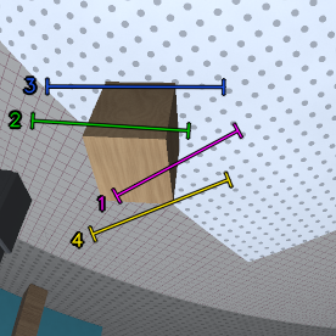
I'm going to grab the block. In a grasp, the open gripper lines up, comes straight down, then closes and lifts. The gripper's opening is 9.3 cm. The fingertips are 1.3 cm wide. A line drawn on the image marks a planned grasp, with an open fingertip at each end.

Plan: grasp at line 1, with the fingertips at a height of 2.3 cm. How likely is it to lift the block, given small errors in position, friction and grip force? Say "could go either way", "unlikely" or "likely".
unlikely
